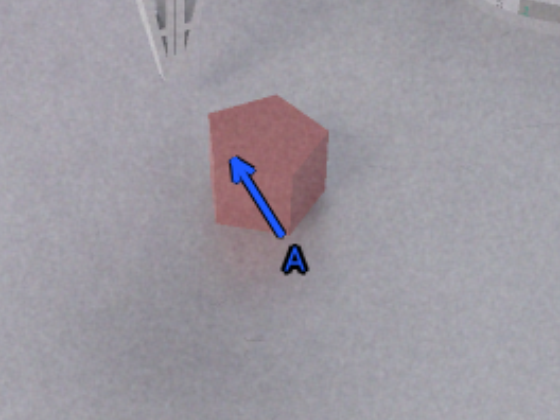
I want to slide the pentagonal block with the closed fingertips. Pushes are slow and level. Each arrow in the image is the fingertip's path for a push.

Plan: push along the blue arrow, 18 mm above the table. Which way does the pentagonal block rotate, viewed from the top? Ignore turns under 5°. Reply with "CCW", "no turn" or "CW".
CW
